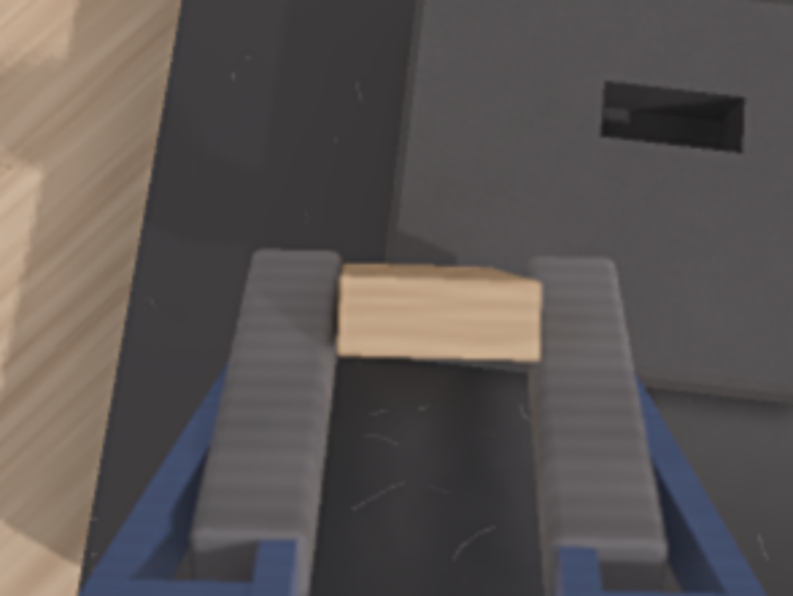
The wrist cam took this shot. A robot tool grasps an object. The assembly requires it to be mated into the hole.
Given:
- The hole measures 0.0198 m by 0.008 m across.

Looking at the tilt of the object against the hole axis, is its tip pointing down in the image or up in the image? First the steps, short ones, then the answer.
Tip at [415, 293]
50 mm back along its center line: [438, 316]
If it were straight, that would be at [424, 245]
The difference has a component of 69.9 px down in the image
At about 10.52 px/mm, that's 69.9 / 10.52 = 6.6 mm
Its back end leans asin(6.6 / 50) = 8° that way, so its tip points up in the image
Answer: up
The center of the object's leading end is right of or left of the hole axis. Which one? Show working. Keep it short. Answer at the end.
Tip at [415, 293], hole at [673, 116]
Gap along the axis ≈ 4.7 mm
Pushed straight in, it lands at [415, 297]
Its miss has a component of 262.1 px left
Scale that way ≈ 7.36 px/mm
Offset = 262.1 / 7.36 = 35.6 mm
Answer: left
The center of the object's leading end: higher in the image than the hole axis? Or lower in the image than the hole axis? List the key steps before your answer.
Tip at [415, 293], hole at [673, 116]
Gap along the axis ≈ 4.7 mm
Pushed straight in, it lands at [415, 297]
Its miss has a component of 181.5 px down in the image
Scale that way ≈ 7.42 px/mm
Offset = 181.5 / 7.42 = 24.5 mm
Answer: lower
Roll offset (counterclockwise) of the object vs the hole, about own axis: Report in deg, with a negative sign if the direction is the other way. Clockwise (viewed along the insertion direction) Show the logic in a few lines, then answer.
Across its tip, its midline runs from [414, 322] to [416, 265]
Matched to the hole, that would run from [412, 321] to [419, 265]
So it's rolled about 5° counterclockwise
Answer: 5
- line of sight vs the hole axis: 16 deg
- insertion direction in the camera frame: [-0.03, 0.33, 0.94]
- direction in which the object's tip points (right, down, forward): [-0.06, 0.20, 0.98]
